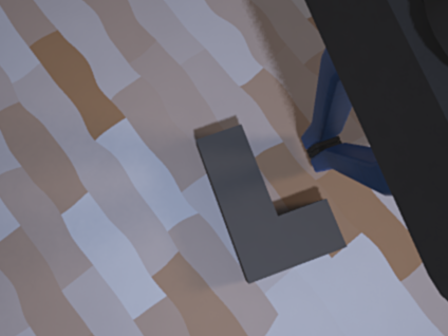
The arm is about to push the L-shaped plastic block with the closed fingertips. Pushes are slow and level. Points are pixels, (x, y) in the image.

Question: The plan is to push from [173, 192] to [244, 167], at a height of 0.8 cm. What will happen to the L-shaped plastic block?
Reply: It slides, and turns clockwise by about 25° (seen from above).
